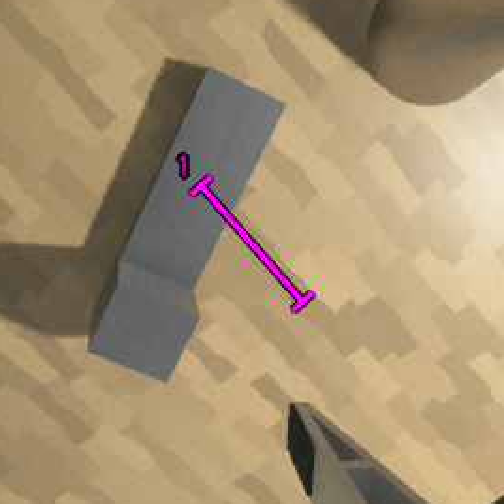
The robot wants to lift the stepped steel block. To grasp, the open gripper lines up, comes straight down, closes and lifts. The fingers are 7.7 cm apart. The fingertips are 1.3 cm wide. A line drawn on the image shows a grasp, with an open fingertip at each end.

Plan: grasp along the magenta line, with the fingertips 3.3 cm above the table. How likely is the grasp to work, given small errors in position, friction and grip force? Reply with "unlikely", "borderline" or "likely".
unlikely
